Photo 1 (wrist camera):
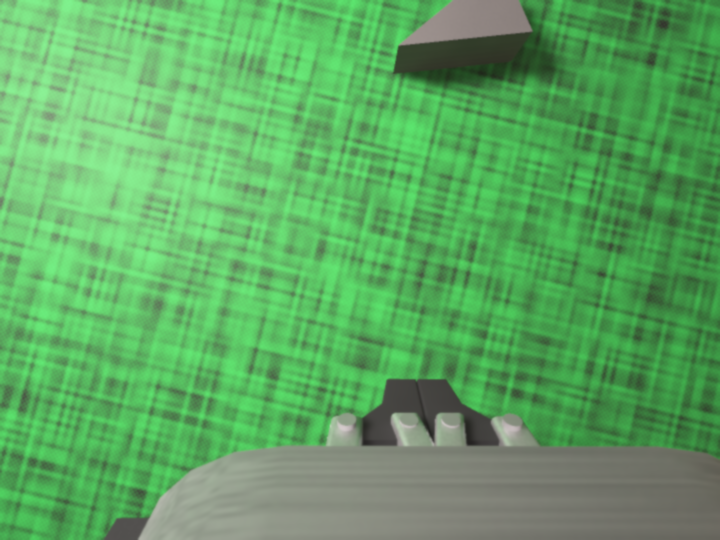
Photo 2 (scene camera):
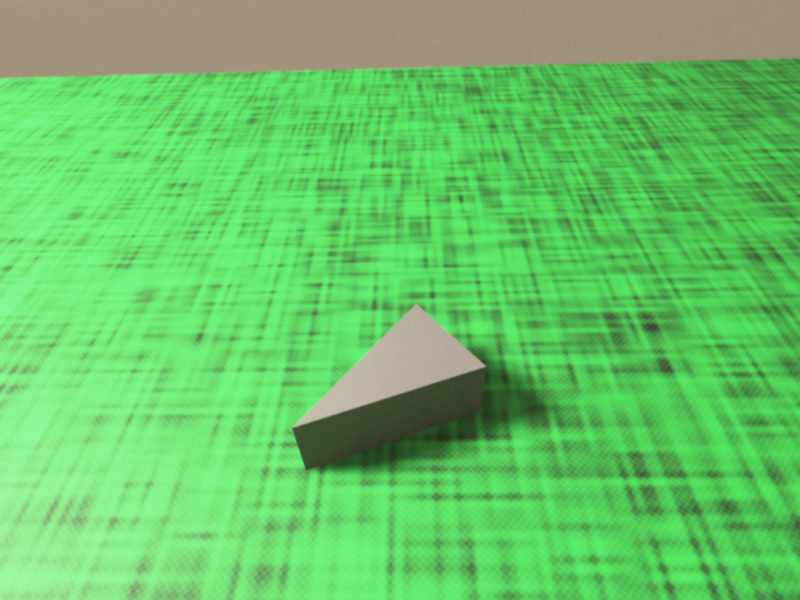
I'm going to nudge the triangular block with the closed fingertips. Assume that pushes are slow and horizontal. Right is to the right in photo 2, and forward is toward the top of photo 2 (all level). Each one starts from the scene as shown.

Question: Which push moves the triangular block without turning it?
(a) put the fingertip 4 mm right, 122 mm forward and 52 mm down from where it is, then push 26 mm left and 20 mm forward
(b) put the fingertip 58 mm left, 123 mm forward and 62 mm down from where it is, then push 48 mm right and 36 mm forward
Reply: (b)

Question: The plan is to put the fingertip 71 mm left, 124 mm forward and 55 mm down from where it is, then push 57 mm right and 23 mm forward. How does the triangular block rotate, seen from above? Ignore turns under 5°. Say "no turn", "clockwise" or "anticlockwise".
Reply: anticlockwise

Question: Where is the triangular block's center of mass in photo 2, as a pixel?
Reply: (402, 385)

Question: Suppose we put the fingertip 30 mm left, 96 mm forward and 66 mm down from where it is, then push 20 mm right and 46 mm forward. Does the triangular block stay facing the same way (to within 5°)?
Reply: No

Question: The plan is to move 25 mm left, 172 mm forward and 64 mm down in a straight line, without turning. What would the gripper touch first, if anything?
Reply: The triangular block

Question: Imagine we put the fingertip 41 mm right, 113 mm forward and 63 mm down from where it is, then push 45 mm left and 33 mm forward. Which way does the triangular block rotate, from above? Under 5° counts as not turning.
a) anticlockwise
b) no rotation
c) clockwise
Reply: c

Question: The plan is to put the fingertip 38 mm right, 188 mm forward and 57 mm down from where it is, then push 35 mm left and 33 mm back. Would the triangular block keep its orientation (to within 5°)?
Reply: Yes.

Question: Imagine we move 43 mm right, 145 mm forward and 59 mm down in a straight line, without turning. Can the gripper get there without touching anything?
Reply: Yes

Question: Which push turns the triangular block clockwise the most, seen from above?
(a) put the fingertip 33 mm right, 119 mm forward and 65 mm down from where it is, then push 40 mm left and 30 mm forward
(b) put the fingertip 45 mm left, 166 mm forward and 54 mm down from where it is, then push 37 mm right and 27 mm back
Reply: (a)

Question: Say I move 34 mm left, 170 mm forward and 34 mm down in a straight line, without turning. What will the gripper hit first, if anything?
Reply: Nothing

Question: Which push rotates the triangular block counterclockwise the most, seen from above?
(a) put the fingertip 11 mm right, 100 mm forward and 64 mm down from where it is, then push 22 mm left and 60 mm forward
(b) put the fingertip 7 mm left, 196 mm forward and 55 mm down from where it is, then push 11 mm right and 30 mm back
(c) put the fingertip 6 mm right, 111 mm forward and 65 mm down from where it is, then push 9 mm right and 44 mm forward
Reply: (c)
